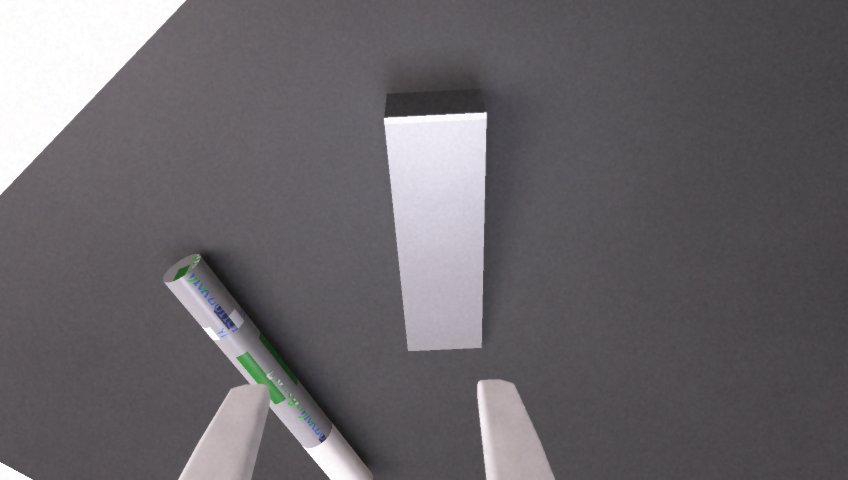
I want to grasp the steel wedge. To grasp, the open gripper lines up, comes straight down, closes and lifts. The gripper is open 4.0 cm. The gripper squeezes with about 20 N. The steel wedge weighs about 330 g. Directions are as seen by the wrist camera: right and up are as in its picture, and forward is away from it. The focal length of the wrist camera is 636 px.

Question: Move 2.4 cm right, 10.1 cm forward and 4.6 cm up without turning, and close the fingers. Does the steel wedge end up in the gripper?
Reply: No.
